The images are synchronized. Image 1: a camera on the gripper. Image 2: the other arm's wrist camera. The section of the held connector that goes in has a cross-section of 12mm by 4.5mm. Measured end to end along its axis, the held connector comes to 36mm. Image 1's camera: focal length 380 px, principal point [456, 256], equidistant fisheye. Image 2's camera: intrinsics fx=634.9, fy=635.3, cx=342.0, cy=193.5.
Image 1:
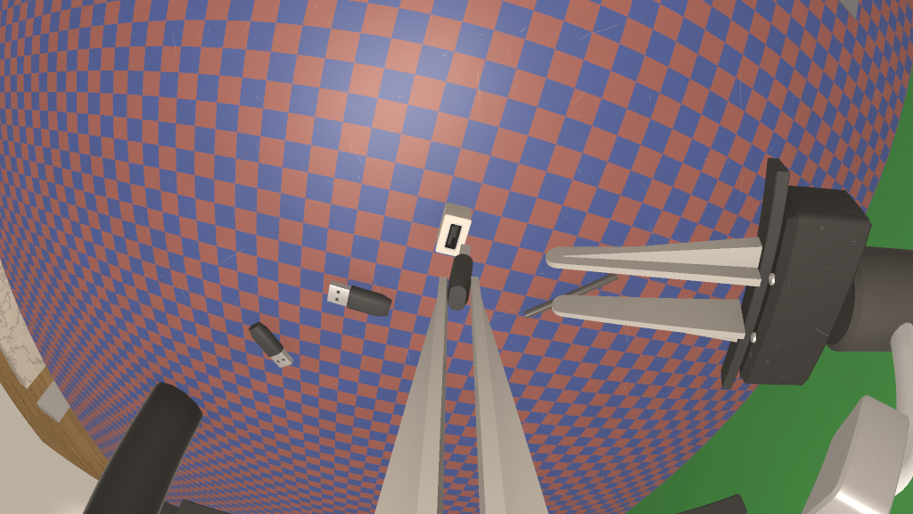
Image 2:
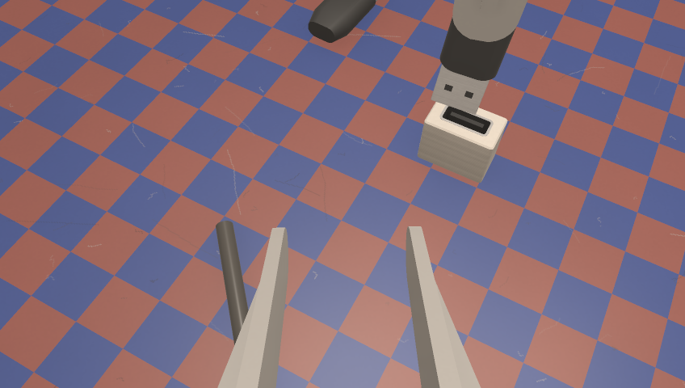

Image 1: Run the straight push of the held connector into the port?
Not yet. Swing the held connector's rear end 5.0° to the right and 4.4° away from the viewer, pivoting on its tip. Turn it 7.8° clockwise, as seen from its rear end. Move the held connector 5.0 mm to the left and 4.6 mm toward the viewer. Then slide it straight in.

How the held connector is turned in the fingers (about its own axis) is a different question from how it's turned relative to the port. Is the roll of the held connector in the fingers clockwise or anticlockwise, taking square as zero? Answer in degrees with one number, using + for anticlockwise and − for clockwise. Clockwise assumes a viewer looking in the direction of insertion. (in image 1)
-7.7
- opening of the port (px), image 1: [453, 236]
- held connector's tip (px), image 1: [464, 256]
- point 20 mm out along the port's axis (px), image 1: [452, 257]
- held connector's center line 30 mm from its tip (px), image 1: [458, 290]
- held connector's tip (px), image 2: [454, 102]
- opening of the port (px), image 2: [466, 119]
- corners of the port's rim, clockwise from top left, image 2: [448, 105], [491, 122], [484, 135], [441, 117]
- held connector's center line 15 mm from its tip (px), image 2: [471, 56]
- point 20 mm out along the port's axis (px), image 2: [482, 66]
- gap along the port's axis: 10.9 mm
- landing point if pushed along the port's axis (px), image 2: [447, 130]
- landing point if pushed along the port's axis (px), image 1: [463, 245]

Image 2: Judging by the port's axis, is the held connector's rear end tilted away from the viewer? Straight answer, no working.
yes

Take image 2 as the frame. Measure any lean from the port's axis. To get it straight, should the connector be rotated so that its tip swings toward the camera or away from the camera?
Away from the camera
